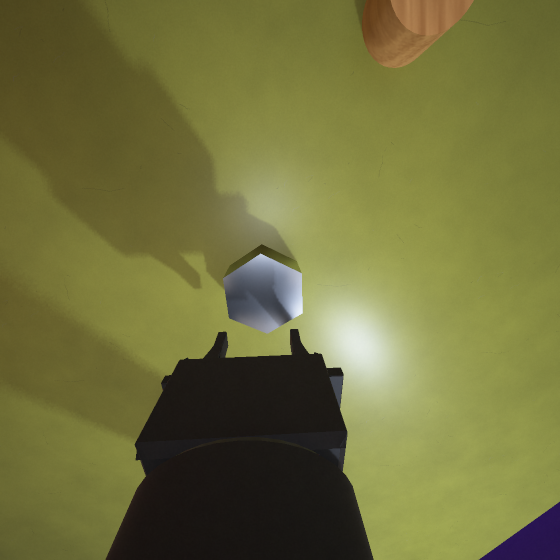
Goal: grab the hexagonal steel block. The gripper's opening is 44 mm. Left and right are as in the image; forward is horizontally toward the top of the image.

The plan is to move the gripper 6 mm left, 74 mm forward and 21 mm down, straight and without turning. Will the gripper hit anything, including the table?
Yes

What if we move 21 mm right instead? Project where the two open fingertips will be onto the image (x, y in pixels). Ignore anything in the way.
(257, 338) and (318, 335)

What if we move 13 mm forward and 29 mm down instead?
(232, 303) and (287, 301)

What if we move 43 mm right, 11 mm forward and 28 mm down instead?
(286, 304) and (340, 303)
